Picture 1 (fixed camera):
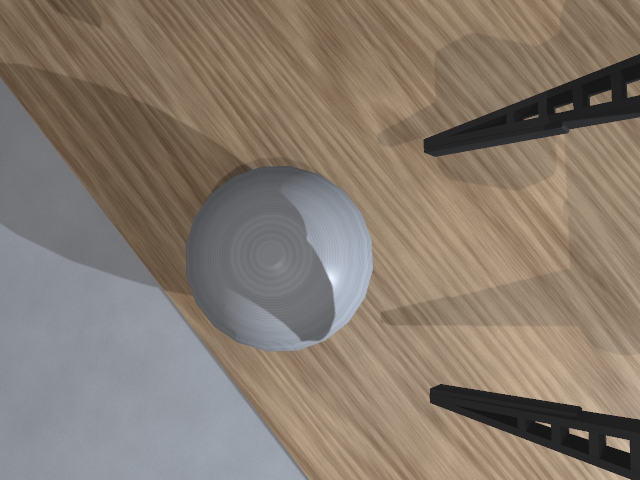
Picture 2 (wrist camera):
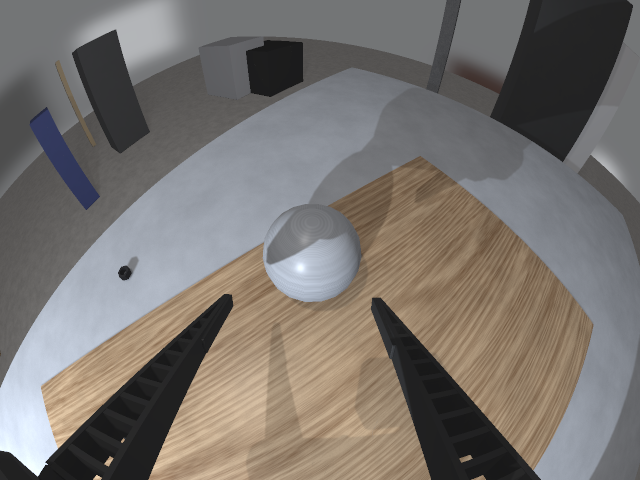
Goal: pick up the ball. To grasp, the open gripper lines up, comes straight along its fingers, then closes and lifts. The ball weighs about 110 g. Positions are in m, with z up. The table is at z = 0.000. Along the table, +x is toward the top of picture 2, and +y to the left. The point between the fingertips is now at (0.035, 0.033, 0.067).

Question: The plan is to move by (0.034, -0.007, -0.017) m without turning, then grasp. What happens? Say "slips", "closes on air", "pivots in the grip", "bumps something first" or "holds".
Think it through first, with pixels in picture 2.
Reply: Open fingertips: (258, 262) and (371, 263)
Their height above the table: 0.050 m
Way in: clear.
The fingers overlap it by 0.013 m from their tips.
They meet a corner or a slope.
That's too steep for friction to hold.
Answer: slips

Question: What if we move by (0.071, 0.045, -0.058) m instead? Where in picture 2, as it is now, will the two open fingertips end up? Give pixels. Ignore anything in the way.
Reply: (216, 246) and (296, 248)

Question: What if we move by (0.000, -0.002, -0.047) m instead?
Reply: (255, 324) and (360, 326)

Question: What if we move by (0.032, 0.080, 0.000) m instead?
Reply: (137, 246) and (230, 250)
